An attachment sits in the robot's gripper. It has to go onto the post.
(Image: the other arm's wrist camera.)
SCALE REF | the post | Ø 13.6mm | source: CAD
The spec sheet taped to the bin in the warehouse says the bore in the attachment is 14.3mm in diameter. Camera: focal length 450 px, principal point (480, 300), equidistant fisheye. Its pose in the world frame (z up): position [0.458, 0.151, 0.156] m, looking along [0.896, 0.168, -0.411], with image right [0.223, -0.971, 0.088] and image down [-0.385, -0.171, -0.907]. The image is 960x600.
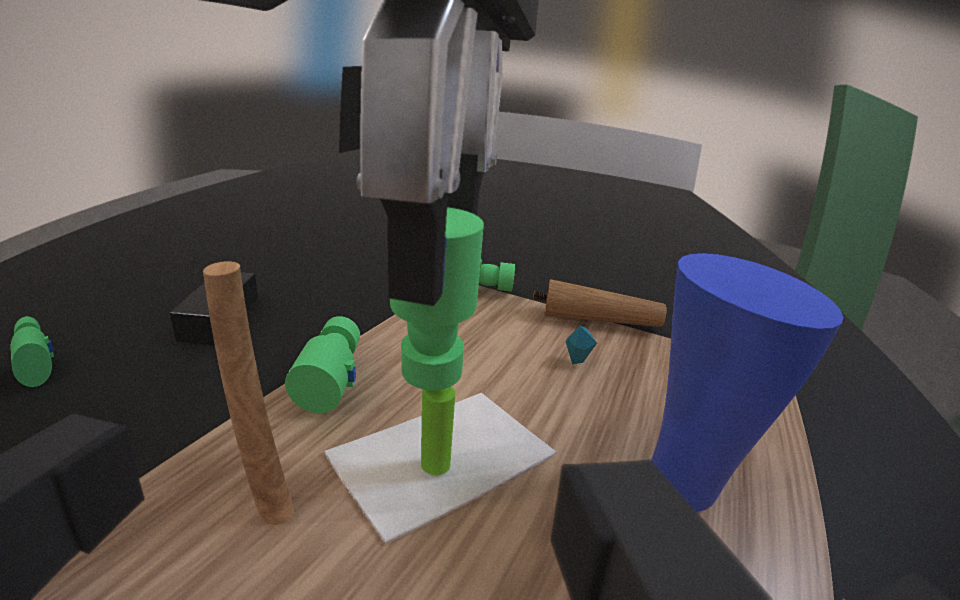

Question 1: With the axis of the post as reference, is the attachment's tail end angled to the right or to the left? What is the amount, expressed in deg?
left, 1 degree

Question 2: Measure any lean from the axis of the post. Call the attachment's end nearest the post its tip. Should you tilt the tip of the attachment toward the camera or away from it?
toward

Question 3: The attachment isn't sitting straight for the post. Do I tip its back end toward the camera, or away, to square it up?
Away

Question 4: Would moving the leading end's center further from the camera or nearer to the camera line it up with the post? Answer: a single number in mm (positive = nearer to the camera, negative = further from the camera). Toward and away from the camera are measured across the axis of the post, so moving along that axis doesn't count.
+0.8

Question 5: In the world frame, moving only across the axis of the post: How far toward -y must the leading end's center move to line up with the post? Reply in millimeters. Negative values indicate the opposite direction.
+3.3

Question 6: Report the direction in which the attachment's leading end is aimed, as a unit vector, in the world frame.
[0.08, 0.01, -1.00]

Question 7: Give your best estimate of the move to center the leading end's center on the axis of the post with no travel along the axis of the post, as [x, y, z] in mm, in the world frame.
[0.2, -3.3, 0.0]

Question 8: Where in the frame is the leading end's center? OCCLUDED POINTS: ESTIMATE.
(431, 371)

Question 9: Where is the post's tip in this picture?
(439, 388)

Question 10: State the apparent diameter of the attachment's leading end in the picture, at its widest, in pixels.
60 px

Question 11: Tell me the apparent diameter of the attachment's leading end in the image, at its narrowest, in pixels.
37 px

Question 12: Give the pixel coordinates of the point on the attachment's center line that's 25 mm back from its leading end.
(433, 317)

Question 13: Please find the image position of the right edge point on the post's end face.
(450, 388)

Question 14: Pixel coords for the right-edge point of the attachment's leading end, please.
(462, 372)

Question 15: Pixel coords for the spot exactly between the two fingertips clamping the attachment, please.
(436, 272)

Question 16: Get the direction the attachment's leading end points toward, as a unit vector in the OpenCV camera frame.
[-0.08, 0.87, 0.49]

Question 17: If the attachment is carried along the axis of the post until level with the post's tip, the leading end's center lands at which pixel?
(431, 386)

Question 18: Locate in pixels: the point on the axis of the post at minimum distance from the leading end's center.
(439, 372)
